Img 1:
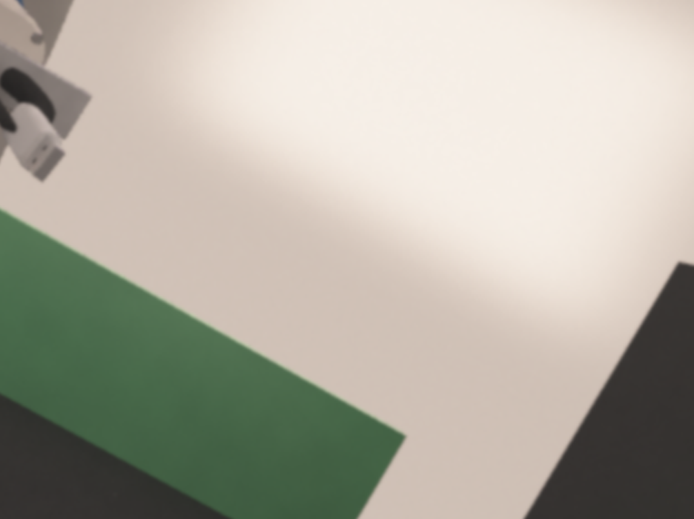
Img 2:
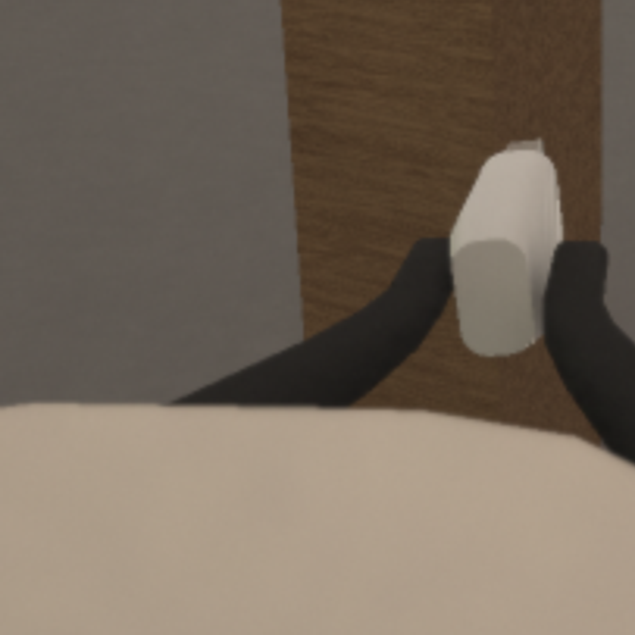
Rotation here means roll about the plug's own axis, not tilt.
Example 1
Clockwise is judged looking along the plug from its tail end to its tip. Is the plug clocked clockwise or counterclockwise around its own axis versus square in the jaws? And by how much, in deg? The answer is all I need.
counterclockwise, 7°

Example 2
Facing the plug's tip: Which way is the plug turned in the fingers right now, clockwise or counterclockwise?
clockwise

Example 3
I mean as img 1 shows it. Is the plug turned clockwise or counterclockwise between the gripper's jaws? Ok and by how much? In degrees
clockwise, 7°
